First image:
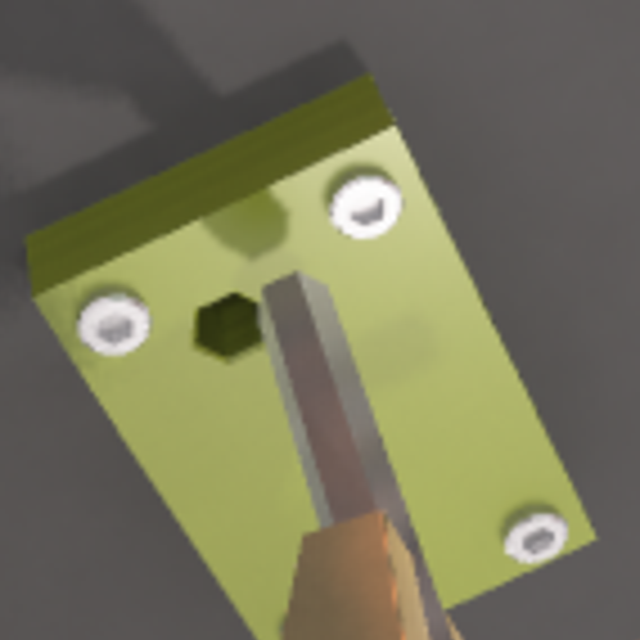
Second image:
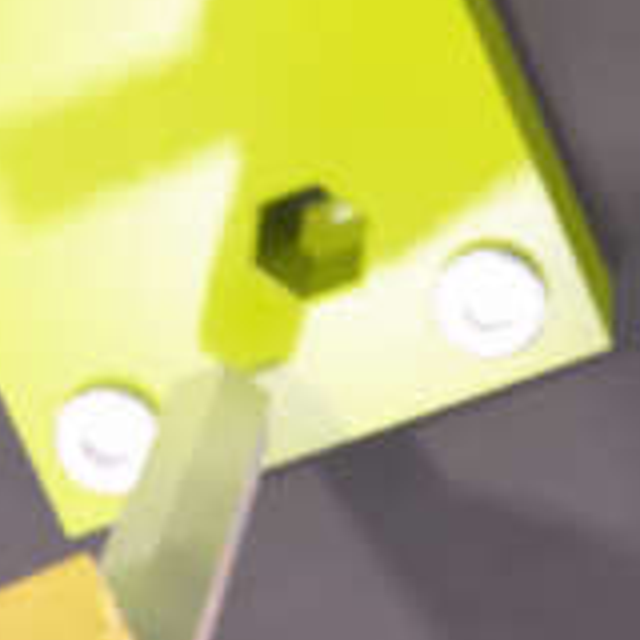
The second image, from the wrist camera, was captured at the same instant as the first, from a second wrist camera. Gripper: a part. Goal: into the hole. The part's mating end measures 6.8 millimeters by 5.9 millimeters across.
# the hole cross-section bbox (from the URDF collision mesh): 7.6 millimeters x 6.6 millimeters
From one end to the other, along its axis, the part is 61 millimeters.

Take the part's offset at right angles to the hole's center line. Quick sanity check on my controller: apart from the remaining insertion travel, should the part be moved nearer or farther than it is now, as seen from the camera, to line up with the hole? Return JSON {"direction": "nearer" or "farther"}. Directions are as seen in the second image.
{"direction": "nearer"}
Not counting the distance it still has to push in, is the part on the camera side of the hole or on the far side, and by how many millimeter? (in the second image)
On the far side, 8.7 mm.
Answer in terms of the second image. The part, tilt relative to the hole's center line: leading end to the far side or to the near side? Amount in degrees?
0.0°
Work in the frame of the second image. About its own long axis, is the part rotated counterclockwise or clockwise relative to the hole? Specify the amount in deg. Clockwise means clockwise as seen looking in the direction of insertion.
counterclockwise, 0.9°
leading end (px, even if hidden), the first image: (292, 300)
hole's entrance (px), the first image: (232, 328)
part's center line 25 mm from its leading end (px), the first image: (349, 477)
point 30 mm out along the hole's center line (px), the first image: (289, 537)
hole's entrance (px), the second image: (308, 245)
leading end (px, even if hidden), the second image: (221, 411)
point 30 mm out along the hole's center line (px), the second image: (243, 443)
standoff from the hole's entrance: 7.6 mm
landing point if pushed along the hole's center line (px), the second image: (238, 363)
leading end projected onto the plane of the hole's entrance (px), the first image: (277, 253)
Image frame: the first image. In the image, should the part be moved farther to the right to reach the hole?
No
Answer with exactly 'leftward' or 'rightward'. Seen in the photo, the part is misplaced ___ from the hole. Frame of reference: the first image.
rightward
